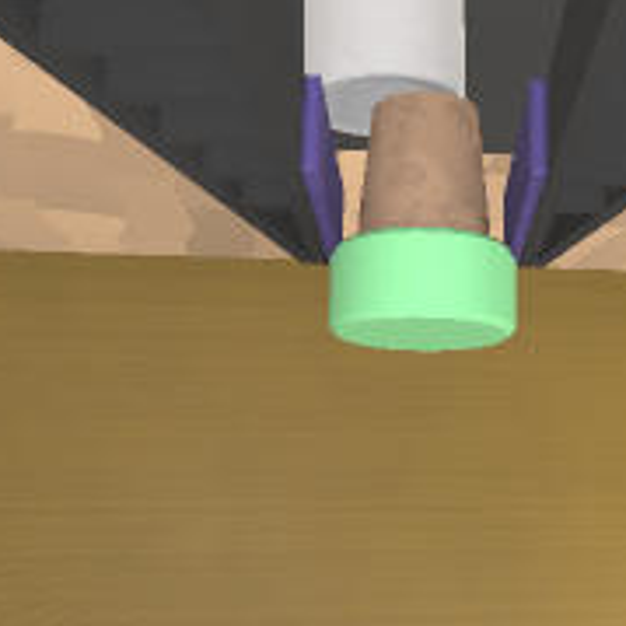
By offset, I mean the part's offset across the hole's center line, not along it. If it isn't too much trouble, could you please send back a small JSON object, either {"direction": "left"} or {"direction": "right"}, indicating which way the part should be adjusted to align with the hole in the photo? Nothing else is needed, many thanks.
{"direction": "left"}
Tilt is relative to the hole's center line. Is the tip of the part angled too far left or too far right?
Too far right
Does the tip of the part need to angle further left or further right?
Further left
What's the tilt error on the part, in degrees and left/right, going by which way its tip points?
2° right
